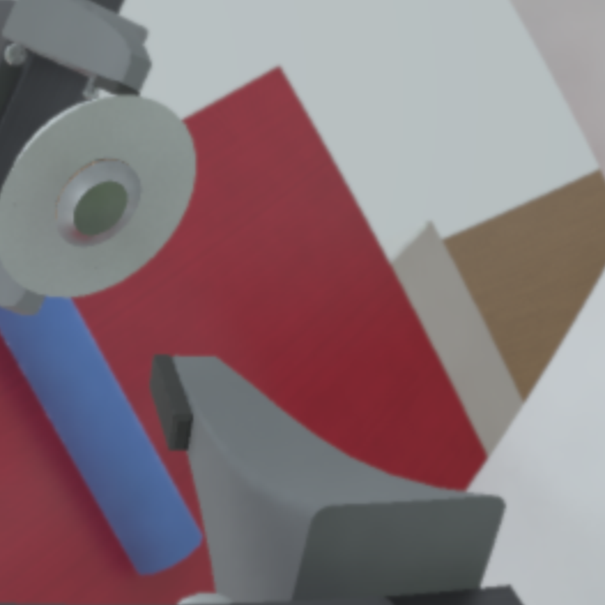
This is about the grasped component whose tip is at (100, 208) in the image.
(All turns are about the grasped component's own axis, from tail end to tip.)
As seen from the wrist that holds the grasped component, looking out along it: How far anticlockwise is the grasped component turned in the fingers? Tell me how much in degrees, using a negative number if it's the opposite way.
20
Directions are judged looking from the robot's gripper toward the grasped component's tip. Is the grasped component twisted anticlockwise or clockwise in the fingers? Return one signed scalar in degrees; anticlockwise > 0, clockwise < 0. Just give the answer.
20
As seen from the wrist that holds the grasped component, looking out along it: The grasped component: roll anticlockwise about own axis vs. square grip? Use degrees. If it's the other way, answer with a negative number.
20
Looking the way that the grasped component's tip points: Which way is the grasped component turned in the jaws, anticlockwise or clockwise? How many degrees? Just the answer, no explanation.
Anticlockwise, 20°
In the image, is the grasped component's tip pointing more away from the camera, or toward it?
Toward
